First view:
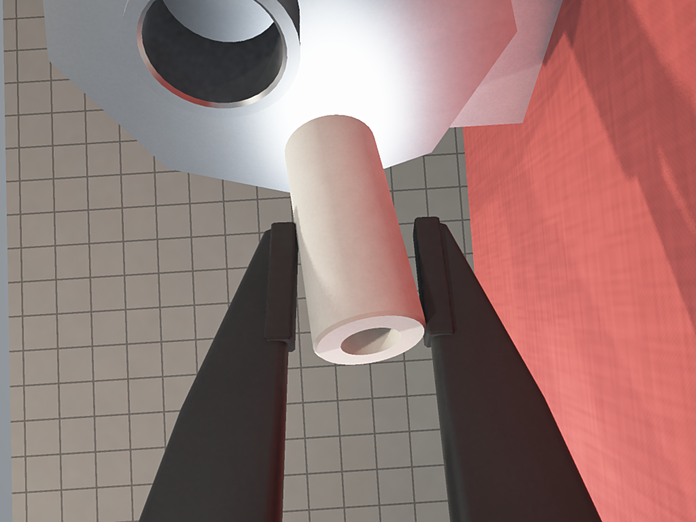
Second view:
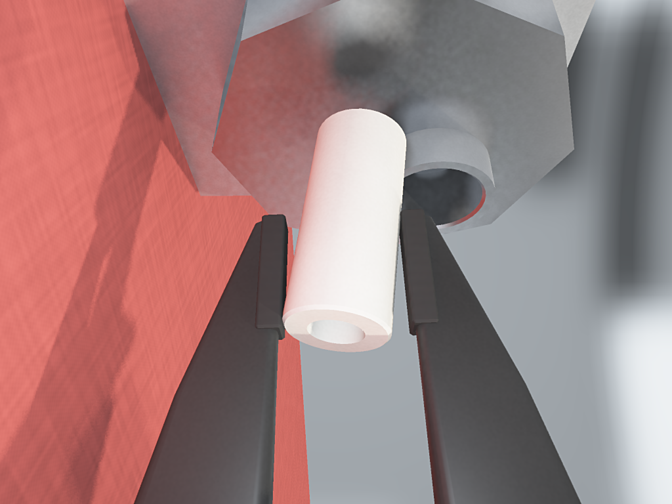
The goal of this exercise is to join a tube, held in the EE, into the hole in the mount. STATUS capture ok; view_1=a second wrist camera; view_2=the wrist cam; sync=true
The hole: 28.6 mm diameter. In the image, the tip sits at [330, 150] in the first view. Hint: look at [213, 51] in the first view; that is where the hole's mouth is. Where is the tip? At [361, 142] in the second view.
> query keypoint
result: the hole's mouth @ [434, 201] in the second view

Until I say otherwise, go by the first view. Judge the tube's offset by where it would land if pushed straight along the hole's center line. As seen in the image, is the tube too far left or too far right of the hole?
Too far right
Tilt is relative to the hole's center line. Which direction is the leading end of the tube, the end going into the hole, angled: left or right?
left
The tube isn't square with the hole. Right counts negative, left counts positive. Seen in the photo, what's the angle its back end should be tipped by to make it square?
6°
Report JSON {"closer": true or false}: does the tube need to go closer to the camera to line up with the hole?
{"closer": true}
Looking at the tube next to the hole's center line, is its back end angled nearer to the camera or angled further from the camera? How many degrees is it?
nearer, 1°
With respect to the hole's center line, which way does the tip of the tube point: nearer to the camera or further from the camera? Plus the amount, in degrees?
further, 1°
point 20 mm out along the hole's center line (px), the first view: [206, 119]
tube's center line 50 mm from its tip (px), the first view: [368, 328]
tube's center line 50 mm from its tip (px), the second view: [337, 319]
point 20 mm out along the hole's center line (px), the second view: [440, 257]
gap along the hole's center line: 2.5 mm
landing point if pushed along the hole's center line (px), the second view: [361, 135]
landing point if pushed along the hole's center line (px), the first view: [330, 142]
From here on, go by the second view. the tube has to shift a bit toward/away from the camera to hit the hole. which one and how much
away, 30.8 mm
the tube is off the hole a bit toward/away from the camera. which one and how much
toward, 30.8 mm
